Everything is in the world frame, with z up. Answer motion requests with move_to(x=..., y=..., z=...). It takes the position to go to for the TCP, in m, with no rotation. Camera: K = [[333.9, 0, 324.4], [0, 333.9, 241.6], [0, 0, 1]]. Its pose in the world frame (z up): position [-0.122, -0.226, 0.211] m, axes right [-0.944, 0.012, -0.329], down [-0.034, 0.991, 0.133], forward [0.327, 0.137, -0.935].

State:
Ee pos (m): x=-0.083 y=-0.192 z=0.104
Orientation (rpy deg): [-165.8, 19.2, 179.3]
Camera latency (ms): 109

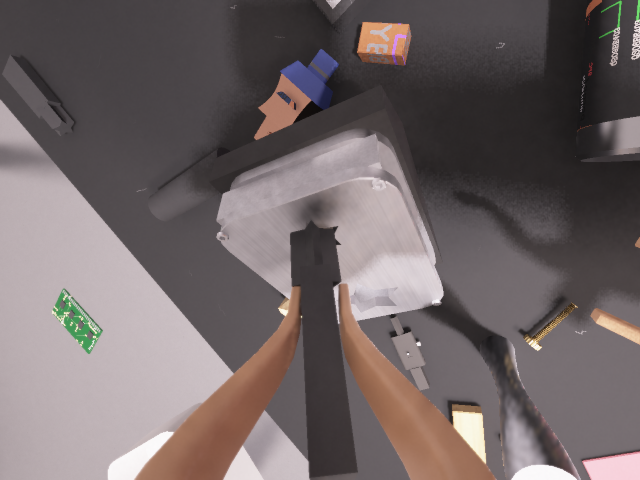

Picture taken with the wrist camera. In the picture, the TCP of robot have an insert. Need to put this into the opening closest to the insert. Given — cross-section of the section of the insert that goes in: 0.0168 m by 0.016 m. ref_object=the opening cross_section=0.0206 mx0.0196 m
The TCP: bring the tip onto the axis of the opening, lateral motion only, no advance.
move_to(x=-0.084, y=-0.188, z=0.099)
